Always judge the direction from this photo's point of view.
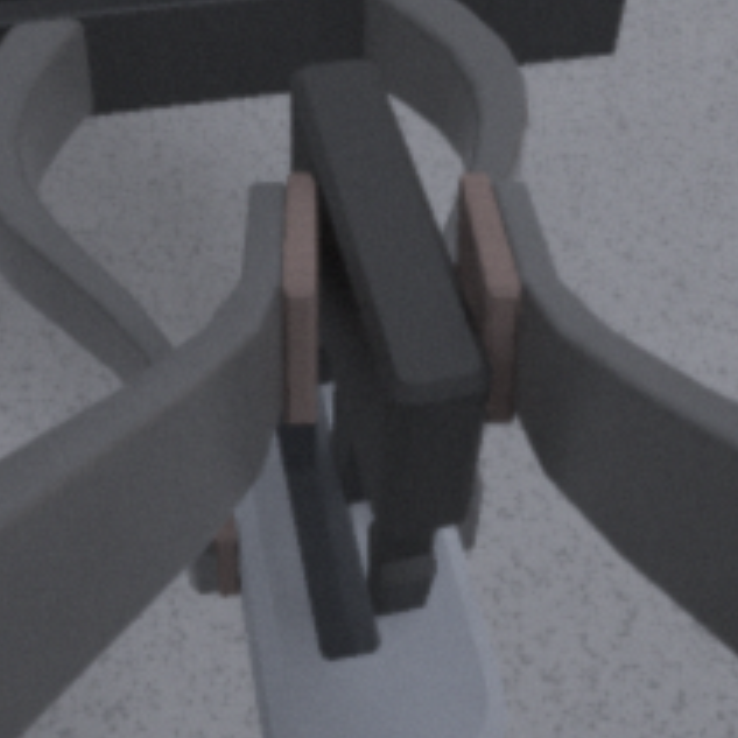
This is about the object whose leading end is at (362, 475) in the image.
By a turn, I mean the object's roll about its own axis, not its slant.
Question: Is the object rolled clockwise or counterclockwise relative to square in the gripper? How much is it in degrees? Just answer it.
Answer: 13 degrees counterclockwise
